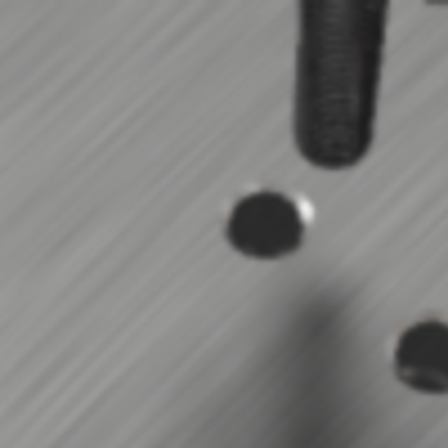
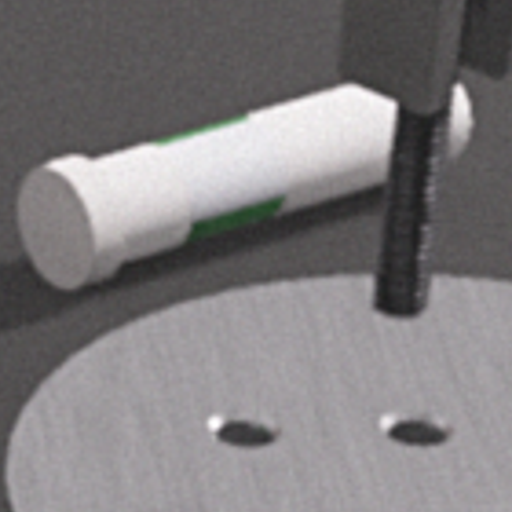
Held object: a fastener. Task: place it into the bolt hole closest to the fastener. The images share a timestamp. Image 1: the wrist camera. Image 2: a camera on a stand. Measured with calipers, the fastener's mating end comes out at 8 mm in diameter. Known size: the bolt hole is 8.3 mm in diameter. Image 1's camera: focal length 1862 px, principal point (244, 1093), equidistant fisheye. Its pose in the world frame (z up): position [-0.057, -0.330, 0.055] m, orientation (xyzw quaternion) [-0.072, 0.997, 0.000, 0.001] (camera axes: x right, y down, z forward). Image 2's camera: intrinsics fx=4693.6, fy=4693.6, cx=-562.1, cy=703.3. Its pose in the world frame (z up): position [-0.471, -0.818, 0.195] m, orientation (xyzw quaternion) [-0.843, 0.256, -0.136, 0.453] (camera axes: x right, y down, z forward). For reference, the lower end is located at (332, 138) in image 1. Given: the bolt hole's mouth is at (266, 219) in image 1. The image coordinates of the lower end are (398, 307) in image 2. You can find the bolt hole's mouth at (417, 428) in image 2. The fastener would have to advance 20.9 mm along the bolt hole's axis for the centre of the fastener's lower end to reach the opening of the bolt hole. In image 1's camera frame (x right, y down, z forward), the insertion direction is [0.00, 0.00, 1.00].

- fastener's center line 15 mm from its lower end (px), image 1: (338, 61)
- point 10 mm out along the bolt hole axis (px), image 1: (267, 177)
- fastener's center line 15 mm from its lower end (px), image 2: (411, 208)
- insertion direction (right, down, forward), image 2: [0.00, 0.83, 0.55]
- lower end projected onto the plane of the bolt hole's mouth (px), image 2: (382, 440)
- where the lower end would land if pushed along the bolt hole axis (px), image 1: (324, 229)
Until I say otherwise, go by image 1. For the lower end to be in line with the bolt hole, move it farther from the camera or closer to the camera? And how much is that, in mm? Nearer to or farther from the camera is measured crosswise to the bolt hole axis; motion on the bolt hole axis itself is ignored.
0.8 mm farther
